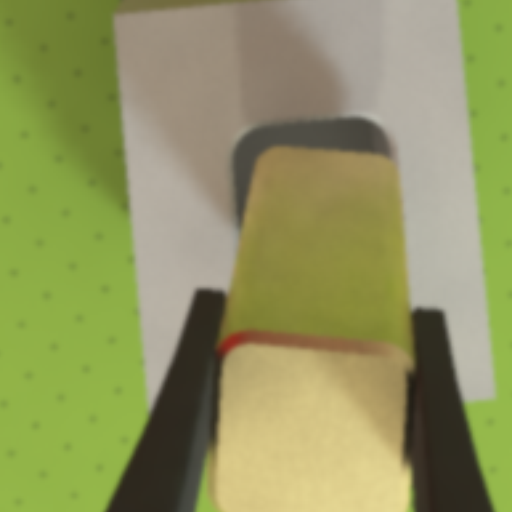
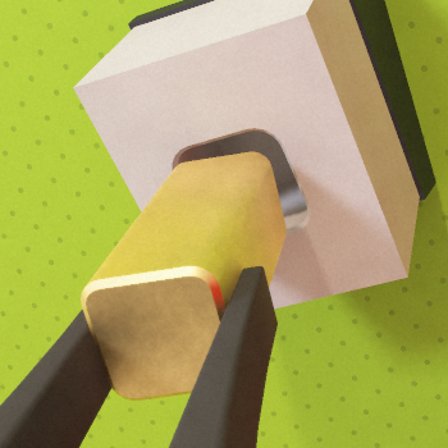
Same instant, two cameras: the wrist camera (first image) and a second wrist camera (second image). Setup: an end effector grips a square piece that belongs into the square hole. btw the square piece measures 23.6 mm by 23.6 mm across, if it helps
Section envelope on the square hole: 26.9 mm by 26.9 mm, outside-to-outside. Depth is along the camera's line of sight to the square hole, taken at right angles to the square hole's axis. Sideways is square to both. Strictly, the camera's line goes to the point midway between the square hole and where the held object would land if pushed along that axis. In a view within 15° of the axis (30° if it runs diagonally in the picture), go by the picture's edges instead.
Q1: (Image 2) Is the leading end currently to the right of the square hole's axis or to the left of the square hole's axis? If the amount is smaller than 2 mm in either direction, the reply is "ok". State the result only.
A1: ok

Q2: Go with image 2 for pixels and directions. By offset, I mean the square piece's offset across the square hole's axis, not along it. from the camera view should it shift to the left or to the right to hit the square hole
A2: to the right

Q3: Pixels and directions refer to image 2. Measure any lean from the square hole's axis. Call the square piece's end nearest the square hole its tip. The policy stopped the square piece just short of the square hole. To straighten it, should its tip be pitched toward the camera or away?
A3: Its tip should be pitched toward the camera.

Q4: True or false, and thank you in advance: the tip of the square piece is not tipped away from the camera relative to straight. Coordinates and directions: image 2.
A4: False

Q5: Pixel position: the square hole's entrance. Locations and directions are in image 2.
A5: (242, 191)

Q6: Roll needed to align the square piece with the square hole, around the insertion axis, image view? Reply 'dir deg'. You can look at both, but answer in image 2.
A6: ccw 9

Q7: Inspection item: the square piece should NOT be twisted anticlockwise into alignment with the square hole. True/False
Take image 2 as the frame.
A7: False

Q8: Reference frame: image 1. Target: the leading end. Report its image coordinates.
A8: (324, 219)

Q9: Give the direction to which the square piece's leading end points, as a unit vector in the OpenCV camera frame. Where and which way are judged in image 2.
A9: [0.00, -0.44, 0.90]

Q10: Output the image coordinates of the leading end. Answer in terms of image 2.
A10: (230, 203)

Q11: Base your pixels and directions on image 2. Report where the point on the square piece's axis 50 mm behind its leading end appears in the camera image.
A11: (183, 295)

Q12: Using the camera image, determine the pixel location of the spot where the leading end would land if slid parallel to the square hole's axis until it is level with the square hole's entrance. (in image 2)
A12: (238, 188)

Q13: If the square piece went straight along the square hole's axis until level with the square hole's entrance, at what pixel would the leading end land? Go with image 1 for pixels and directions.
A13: (320, 207)

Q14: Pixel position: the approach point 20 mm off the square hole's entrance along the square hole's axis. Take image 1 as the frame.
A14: (326, 233)

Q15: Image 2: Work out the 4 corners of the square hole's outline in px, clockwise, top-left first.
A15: (167, 156), (270, 126), (313, 224), (215, 249)

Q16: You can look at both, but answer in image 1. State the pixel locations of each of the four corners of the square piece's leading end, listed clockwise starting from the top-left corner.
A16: (263, 149), (394, 160), (385, 288), (255, 276)

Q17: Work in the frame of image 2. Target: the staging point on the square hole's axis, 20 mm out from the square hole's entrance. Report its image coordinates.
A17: (221, 232)

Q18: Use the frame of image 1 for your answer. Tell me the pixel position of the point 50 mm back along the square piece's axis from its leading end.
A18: (314, 366)

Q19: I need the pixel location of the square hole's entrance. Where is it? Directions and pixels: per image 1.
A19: (316, 202)
